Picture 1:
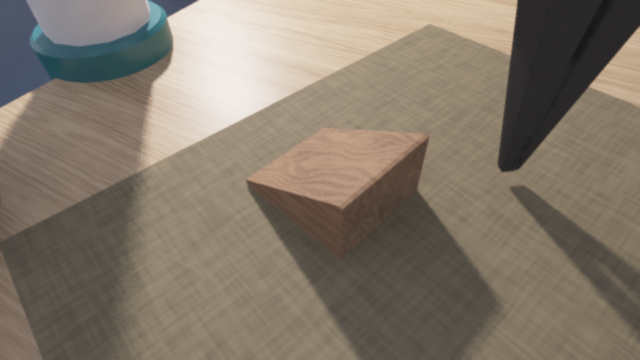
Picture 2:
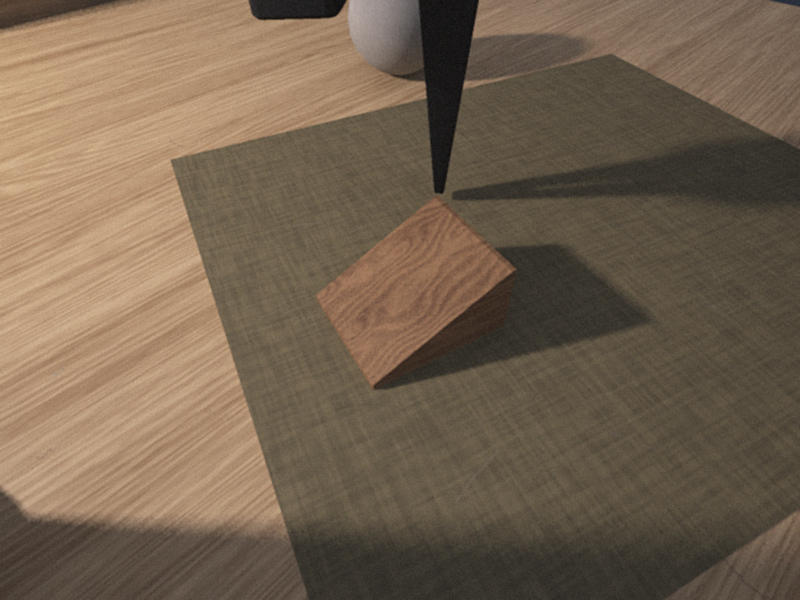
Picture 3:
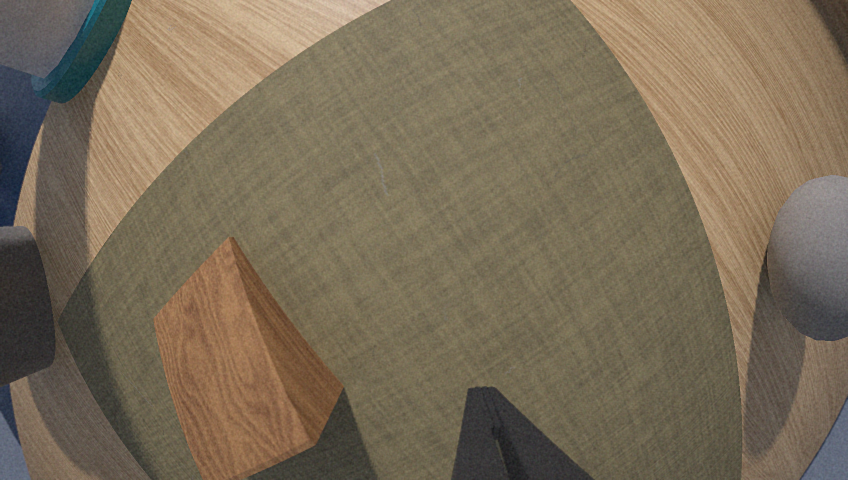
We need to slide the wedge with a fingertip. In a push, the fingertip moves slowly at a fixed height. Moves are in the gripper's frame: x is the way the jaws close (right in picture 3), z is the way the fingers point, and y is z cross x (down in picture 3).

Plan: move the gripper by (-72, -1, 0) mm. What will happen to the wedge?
It slides along with almost no turn.

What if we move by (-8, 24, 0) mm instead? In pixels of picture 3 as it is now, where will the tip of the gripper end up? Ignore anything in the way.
(452, 451)
